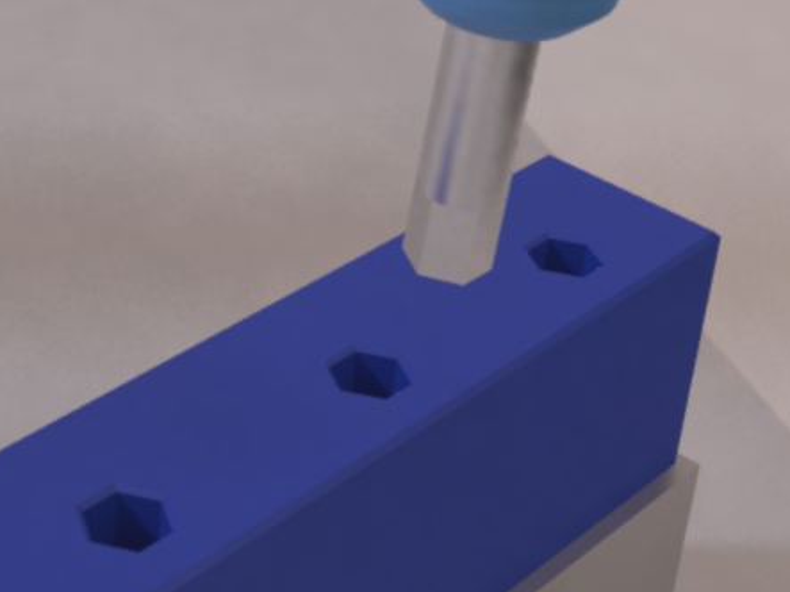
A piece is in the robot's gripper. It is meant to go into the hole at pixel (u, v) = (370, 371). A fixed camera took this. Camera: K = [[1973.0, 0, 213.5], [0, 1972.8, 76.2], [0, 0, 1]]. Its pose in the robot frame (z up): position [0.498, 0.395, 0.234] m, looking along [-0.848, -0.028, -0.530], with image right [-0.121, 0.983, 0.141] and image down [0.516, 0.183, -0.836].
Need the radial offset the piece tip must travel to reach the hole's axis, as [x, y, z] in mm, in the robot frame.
[-13.6, -6.4, -1.7]
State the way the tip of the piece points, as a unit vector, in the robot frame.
[0.03, 0.04, -1.00]
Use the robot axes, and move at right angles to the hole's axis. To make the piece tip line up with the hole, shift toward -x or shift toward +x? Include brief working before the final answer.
Move to the right ≈ -7.0 mm, along [0.03, 0.99, 0.10]
Move away from the viewer ≈ 13.4 mm, along [-1.00, 0.04, -0.07]
x: -7.0 × 0.03 + 13.4 × -1.0 = -13.6 mm
Final answer: -x
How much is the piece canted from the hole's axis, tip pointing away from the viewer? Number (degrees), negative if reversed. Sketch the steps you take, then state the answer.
If it were straight, the piece would be seen about 58° from end-on
It's seen about 56° from end-on
Its back end leans 58 - 56 = 2° toward the viewer, so its tip points away from the viewer
Final answer: +2
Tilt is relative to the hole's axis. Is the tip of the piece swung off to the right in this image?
No.
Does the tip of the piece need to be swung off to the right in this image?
Yes.
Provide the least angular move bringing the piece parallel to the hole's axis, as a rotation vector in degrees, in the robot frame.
[3, -2, 0]
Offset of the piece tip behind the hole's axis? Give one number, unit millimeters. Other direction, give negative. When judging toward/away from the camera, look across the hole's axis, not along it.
-13.4
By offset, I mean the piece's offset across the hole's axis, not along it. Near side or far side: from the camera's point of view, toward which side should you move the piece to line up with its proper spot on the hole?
Far side
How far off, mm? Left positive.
-7.0 mm
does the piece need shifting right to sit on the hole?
no
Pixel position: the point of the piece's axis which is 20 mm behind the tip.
(478, 103)
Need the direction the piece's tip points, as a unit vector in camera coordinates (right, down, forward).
[-0.11, 0.86, 0.50]
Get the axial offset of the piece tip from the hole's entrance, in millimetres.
24.8
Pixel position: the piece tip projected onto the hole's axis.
(390, 192)
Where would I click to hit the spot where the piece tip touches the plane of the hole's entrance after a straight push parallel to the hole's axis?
(422, 448)
